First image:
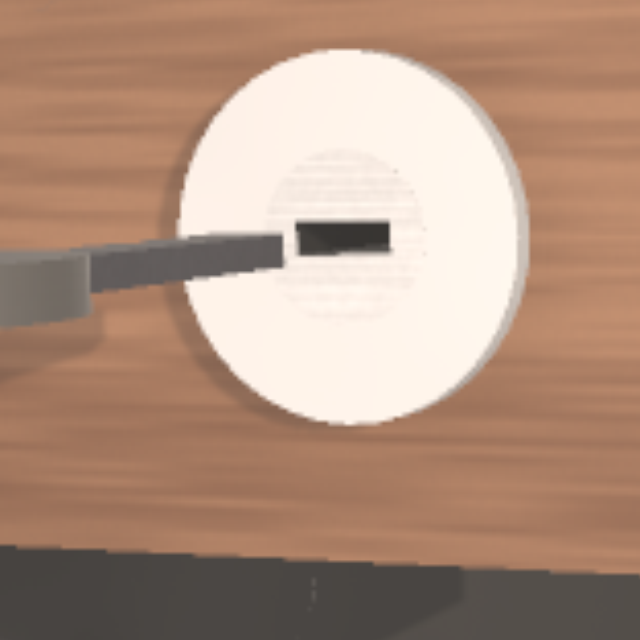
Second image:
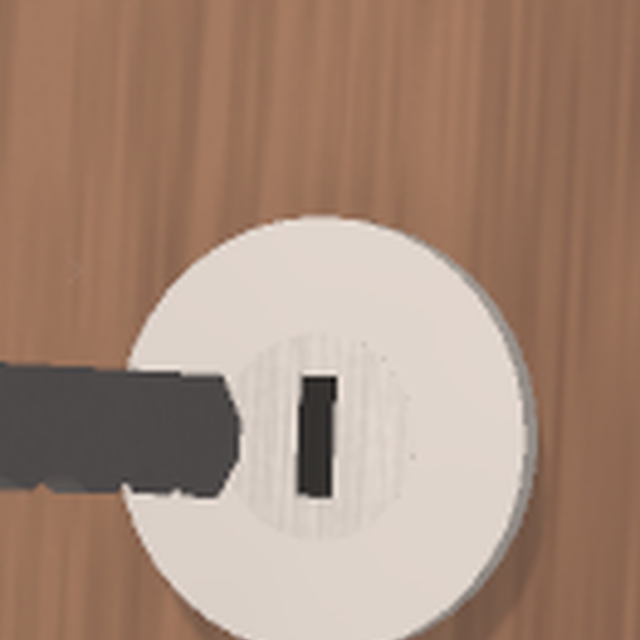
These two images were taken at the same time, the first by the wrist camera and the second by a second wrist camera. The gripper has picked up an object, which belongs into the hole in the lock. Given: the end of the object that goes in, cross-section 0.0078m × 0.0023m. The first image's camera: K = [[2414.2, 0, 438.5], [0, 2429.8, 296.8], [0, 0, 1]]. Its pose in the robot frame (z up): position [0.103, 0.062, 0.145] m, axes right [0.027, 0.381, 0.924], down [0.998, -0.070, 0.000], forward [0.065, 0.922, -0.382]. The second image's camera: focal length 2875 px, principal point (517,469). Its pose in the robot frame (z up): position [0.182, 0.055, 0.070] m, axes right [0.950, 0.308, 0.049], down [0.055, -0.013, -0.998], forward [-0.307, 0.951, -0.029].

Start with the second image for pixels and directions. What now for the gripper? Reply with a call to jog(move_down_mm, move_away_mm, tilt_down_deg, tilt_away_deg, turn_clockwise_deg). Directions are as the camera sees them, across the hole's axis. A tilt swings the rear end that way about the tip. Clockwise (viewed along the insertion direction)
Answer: jog(-0.1, 0.0, 0, 0, 0)
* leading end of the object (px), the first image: (253,248)
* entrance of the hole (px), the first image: (343,237)
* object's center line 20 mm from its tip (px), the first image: (114,265)
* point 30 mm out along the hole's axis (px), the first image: (154,259)
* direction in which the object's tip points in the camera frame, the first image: [0.38, -0.07, 0.92]
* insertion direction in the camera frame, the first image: [0.38, -0.07, 0.92]
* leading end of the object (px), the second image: (222,438)
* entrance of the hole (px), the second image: (316,436)
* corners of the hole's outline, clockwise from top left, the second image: (300,374), (337,376), (331,498), (294,496)
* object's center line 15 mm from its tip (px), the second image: (114,438)
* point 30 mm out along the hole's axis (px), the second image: (116,437)
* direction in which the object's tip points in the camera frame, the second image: [0.31, -0.01, 0.95]
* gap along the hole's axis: 15.3 mm
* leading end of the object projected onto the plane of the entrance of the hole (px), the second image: (316,437)
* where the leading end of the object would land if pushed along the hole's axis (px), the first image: (342,238)
